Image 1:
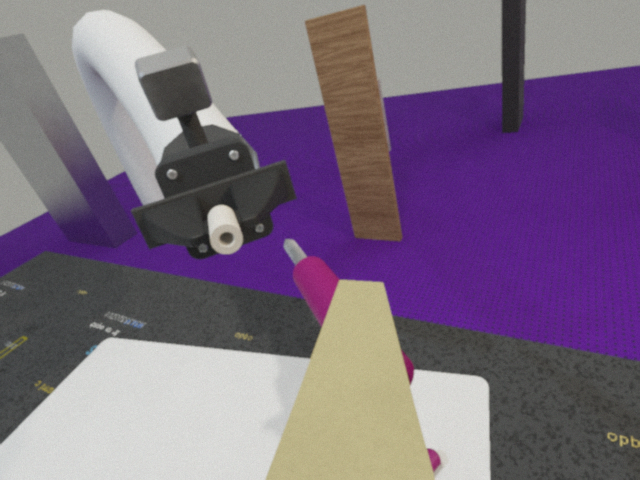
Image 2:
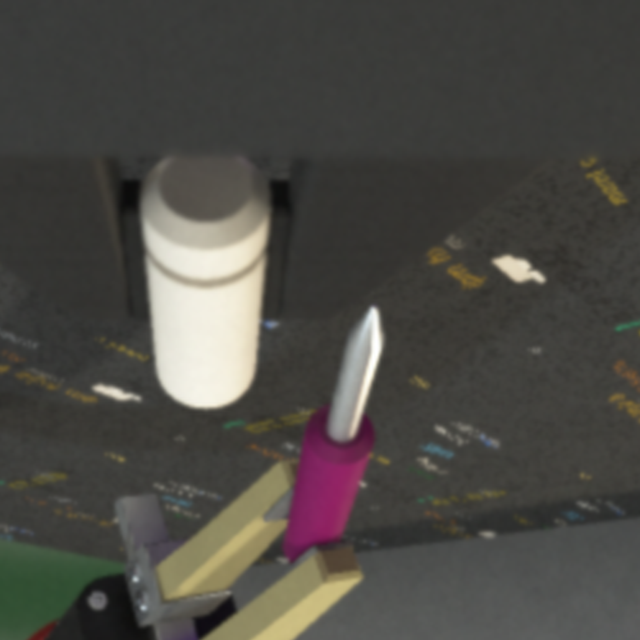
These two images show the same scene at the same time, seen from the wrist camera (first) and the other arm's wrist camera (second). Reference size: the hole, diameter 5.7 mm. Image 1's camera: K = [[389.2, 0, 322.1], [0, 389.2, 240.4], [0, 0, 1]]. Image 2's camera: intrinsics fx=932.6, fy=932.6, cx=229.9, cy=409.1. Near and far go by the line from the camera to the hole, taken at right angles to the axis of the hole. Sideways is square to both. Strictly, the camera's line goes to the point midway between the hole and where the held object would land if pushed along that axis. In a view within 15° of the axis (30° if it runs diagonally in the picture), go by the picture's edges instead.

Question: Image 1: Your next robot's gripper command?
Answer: Shift the held pin 21.6 mm to the left and 10.7 mm nearer to the camera. Then push it straight in.
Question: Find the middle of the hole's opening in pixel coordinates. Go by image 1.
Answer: (226, 239)
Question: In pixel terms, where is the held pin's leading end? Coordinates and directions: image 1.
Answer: (285, 239)
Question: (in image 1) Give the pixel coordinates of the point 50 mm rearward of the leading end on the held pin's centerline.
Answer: (320, 287)
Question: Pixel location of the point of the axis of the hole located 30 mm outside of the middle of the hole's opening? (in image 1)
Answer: (233, 267)
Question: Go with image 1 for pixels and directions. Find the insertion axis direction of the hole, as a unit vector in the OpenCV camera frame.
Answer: [-0.30, -0.31, 0.90]
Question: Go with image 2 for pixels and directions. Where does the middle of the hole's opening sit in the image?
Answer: (205, 363)
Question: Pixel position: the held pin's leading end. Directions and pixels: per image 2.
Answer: (374, 306)
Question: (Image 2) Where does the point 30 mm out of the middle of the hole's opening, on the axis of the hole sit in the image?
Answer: (206, 458)
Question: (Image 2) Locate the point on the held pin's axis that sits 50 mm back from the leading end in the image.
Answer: (332, 462)
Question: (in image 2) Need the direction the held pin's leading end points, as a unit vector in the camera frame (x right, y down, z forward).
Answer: [0.02, -0.47, -0.88]
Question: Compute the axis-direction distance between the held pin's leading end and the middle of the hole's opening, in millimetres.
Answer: 0.2 mm
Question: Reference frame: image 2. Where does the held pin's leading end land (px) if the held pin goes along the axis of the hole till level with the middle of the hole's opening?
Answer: (374, 306)
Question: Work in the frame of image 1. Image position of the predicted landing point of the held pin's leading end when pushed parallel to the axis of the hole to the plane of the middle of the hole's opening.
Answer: (285, 239)
